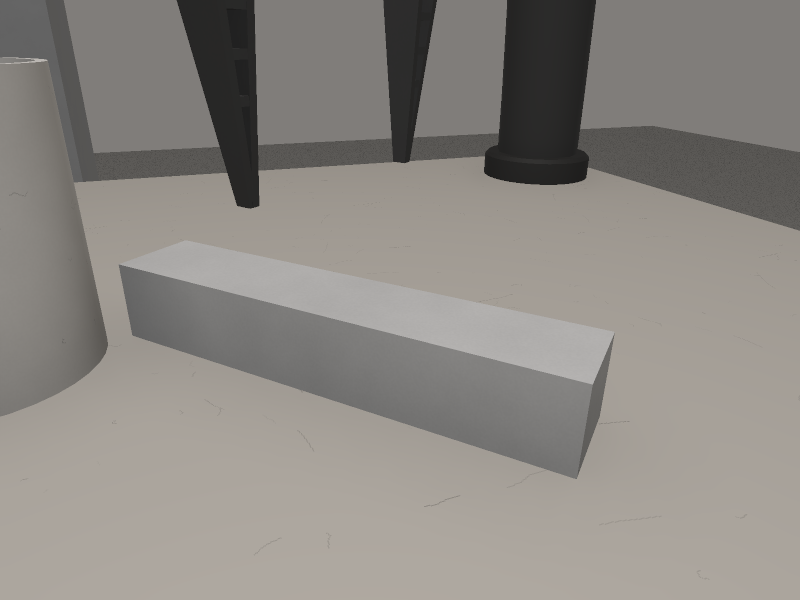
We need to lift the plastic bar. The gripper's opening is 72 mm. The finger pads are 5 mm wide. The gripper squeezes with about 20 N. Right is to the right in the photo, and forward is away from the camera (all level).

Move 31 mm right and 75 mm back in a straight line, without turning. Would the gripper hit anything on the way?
No
